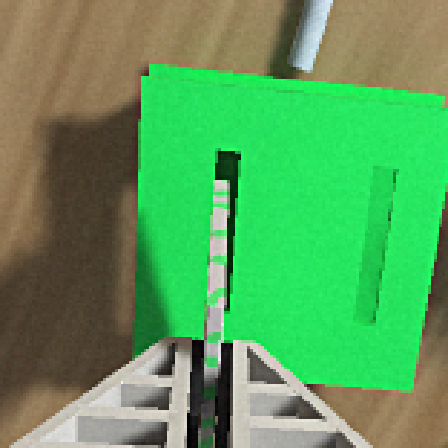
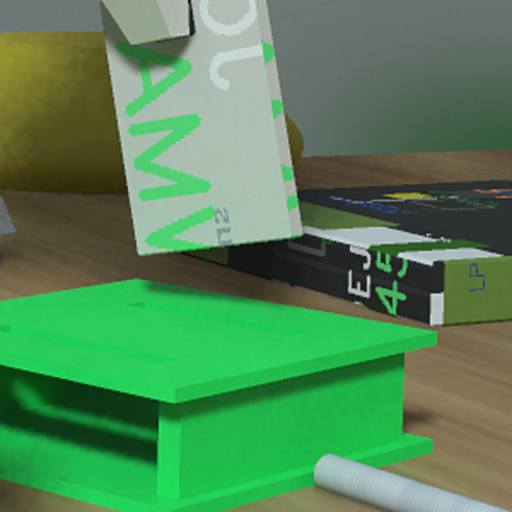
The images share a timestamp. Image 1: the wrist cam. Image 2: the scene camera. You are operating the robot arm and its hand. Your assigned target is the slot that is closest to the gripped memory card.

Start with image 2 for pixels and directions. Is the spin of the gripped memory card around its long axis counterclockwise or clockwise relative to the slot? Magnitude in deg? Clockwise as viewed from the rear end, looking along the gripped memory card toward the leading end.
0 deg
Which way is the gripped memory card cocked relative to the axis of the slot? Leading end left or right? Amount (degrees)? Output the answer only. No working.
10 deg right
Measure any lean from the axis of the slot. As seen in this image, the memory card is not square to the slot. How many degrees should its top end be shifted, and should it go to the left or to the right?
10 degrees, to the right
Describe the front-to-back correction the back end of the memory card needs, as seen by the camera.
Leaning toward the camera
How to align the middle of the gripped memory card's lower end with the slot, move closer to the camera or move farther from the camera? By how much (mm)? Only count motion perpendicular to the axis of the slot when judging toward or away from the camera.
1.0 mm closer
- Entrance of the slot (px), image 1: [223, 234]
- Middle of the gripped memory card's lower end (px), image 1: [216, 254]
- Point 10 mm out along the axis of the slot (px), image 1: [221, 254]
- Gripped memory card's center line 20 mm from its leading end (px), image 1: [212, 332]
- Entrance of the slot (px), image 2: [216, 317]
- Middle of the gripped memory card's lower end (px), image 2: [218, 246]
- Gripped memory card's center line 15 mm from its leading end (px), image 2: [199, 122]
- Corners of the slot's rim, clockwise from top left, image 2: [125, 304], [145, 301], [312, 331], [293, 335]
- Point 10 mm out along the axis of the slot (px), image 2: [218, 235]
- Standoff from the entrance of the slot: 8.5 mm
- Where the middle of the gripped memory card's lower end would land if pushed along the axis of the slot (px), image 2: [216, 316]
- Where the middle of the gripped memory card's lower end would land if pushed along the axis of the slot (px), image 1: [217, 238]
